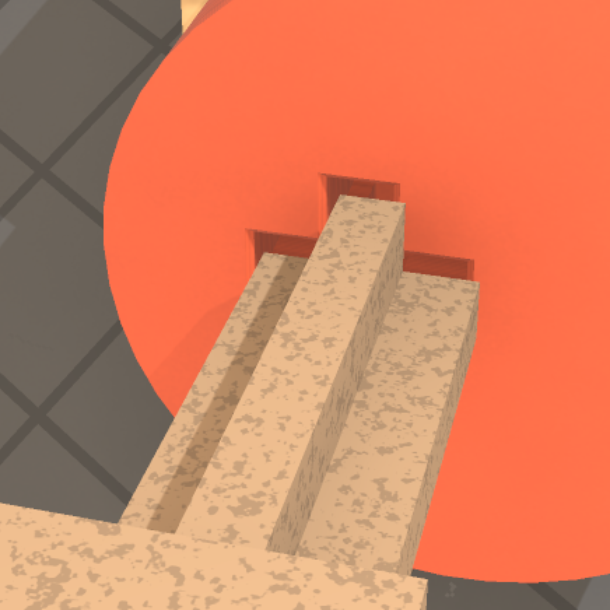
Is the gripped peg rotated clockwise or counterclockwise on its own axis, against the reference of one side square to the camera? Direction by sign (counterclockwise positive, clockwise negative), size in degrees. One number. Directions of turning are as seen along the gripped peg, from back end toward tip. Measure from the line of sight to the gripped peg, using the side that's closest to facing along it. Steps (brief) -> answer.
Across its tip, its midline runs from x=275, y=276 to x=470, y=304
Square to the camera, that would run from x=279, y=252 to x=464, y=328
So it's rolled about 17° counterclockwise
Final answer: 17
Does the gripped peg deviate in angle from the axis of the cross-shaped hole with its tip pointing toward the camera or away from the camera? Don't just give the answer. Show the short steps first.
If it were straight, the gripped peg would be seen about 37° from end-on
It's seen about 33° from end-on
Its back end leans 37 - 33 = 4° toward the camera, so its tip points away from the camera
Final answer: Away
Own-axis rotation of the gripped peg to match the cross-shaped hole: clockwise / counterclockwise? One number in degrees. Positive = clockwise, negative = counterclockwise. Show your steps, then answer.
Across its tip, its midline runs from x=275, y=276 to x=470, y=304
Matched to the cross-shaped hole, that would run from x=275, y=276 to x=470, y=304
So it's rolled about 0°
Final answer: 0
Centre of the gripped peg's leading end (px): x=371, y=290
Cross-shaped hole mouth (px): x=357, y=278
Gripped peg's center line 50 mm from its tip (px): x=270, y=540
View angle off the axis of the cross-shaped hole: 36°
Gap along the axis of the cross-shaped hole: 2.2 mm
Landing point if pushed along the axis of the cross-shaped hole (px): x=375, y=280
